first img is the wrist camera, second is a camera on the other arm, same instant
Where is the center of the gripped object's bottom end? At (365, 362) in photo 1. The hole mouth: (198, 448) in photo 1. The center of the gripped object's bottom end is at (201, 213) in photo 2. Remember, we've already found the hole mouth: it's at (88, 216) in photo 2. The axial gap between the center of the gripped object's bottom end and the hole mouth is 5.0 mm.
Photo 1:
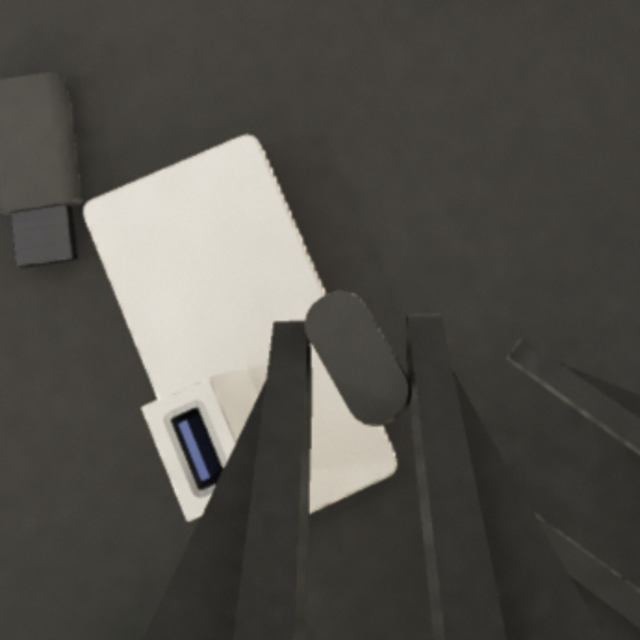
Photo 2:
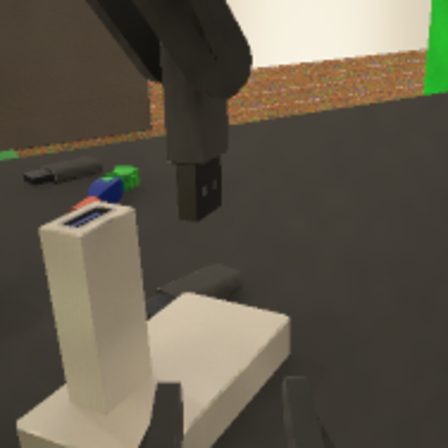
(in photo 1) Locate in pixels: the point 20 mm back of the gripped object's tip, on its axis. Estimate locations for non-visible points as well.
(361, 359)
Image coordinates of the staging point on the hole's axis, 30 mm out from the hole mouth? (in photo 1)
(158, 474)
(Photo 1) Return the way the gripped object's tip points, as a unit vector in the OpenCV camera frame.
[-0.02, 0.20, 0.98]
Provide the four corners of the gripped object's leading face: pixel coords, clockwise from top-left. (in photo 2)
(178, 220), (203, 203), (222, 205), (198, 223)
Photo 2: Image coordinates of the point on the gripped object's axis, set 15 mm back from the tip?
(198, 140)
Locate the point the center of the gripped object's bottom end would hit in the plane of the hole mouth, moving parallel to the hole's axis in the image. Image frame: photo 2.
(202, 235)
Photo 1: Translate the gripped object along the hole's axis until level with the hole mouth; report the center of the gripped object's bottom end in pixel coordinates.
(365, 361)
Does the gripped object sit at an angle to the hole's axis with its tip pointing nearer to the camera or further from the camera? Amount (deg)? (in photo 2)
2° nearer
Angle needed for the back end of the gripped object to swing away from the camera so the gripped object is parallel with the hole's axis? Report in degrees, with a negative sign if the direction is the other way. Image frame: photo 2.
-2
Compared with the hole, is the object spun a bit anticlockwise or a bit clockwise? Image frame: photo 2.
anticlockwise
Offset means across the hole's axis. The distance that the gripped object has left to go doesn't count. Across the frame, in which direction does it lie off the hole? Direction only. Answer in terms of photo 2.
right
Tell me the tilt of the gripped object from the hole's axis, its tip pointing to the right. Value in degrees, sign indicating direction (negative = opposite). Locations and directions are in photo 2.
-1
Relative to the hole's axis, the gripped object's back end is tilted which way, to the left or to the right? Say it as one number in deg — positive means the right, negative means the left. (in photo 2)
1
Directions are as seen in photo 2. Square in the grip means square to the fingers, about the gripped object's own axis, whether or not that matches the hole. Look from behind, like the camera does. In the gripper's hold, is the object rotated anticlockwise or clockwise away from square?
It's rotated anticlockwise by 28 degrees.
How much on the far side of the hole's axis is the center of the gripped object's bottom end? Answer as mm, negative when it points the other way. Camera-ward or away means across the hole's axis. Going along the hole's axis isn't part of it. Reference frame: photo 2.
-17.0
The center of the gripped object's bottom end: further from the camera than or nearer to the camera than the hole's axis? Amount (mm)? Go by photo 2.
17.0 mm nearer
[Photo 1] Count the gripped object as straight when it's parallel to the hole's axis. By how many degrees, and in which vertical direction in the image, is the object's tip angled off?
2° down
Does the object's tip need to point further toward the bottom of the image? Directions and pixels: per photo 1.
No
